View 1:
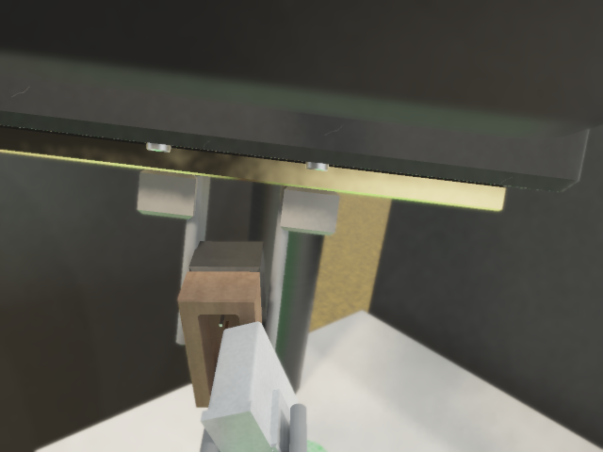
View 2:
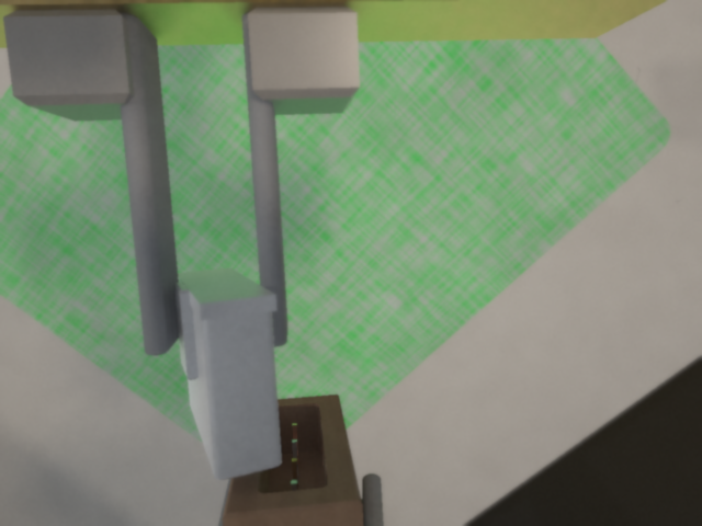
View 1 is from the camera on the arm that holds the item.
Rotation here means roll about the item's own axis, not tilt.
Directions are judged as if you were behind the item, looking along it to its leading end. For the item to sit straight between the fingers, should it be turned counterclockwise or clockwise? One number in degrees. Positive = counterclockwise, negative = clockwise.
-18
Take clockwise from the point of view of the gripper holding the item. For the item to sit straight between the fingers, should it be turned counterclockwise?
no
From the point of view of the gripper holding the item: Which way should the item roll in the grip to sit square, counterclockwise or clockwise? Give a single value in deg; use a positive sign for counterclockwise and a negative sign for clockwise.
-18
